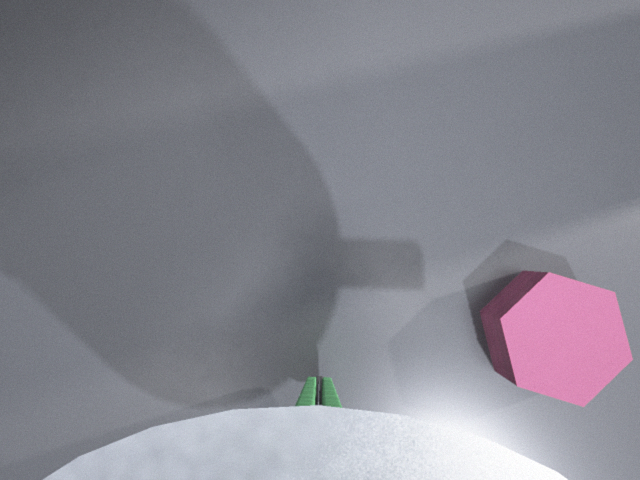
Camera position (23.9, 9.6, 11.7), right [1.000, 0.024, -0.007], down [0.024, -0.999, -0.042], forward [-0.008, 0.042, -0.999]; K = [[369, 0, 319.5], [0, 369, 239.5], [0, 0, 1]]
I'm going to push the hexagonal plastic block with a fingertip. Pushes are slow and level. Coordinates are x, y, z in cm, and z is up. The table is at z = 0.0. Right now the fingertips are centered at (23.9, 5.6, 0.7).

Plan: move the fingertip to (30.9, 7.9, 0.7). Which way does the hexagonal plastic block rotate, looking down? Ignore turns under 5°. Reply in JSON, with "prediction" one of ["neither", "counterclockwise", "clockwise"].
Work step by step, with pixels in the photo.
The push goes from (318, 390) to (560, 318).
In the photo, it goes mostly right.
The center of mass is at (551, 333).
The push's line passes above the center of mass.
Pushing right, above the center of mass, turns it clockwise.
Answer: {"prediction": "clockwise"}
